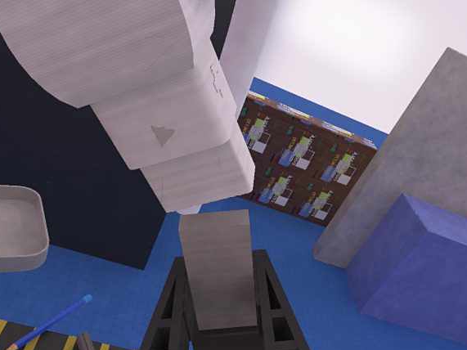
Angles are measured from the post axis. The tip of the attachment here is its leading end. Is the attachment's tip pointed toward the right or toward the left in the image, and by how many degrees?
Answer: Toward the right, 16°
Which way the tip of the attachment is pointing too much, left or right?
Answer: It points too much to the right.
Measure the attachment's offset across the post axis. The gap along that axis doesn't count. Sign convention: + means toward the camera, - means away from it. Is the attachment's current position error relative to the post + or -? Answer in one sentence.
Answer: The error is -.
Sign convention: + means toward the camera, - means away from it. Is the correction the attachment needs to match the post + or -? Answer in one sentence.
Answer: The correction is +.
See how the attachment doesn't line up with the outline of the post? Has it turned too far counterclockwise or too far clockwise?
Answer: clockwise
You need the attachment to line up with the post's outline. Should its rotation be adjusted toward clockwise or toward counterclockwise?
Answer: It should be adjusted toward counterclockwise.
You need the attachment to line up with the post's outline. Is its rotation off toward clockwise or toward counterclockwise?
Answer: It's off toward clockwise.
